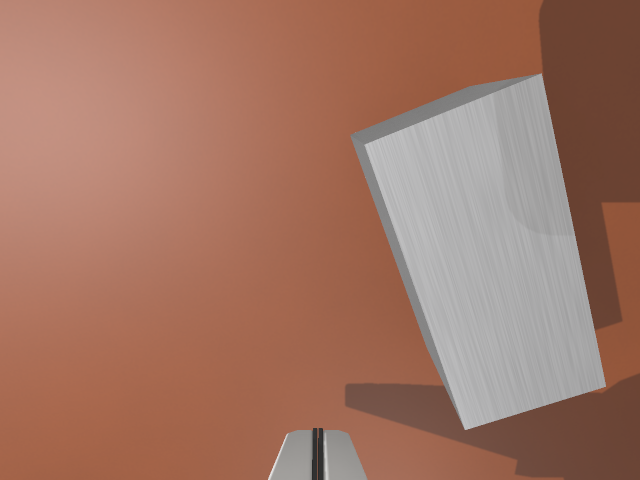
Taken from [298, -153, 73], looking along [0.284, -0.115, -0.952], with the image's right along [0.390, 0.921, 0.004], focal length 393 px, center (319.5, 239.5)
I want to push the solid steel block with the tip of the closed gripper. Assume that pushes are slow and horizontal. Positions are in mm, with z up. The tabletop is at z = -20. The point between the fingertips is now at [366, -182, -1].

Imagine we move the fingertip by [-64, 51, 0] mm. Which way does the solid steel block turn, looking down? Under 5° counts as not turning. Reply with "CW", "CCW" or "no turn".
CW
